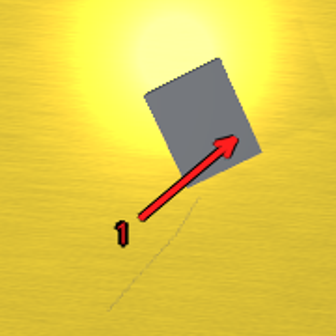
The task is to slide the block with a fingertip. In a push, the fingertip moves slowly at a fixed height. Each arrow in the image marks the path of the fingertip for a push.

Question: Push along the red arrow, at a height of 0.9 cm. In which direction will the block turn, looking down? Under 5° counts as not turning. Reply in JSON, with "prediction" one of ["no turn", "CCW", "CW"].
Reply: {"prediction": "CCW"}
